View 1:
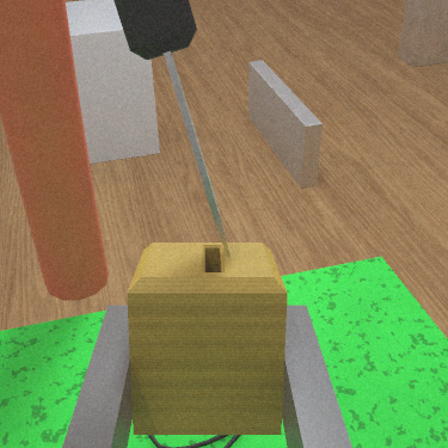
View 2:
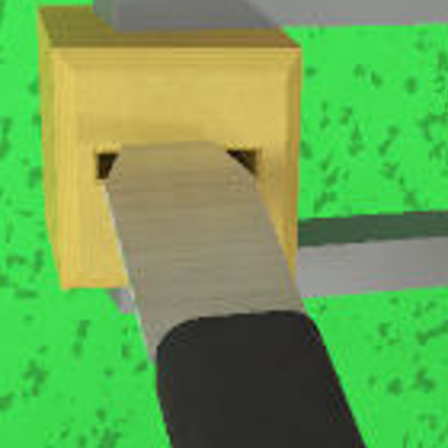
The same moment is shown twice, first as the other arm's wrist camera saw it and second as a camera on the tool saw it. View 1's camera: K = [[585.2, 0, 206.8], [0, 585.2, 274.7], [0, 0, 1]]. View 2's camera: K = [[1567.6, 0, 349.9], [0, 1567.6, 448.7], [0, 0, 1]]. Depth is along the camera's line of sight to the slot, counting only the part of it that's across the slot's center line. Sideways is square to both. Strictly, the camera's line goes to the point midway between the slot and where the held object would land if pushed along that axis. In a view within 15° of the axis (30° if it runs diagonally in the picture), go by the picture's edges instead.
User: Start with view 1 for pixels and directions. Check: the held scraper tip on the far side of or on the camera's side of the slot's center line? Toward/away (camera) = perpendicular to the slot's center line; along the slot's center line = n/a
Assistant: Far side
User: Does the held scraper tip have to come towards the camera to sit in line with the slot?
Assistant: Yes
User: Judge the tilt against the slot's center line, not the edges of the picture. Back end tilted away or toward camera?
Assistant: toward
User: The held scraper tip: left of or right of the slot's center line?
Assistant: Right
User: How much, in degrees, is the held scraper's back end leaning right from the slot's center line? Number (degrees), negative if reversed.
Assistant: -17
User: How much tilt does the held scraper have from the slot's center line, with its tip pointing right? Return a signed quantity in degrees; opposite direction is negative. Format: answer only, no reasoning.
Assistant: 17
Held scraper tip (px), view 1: (227, 249)
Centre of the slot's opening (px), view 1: (212, 257)
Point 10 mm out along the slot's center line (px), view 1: (212, 205)
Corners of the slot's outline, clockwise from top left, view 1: (205, 245), (219, 245), (221, 271), (204, 271)
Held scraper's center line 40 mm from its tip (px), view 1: (161, 32)
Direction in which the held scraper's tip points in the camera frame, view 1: [0.29, 0.90, 0.33]
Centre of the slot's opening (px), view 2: (178, 165)
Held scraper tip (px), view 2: (166, 144)
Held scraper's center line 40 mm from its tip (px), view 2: (241, 373)
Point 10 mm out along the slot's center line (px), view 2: (192, 190)
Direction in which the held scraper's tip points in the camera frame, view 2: [-0.25, -0.66, 0.71]
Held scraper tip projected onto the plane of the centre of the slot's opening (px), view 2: (164, 141)
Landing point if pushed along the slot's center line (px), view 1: (227, 255)
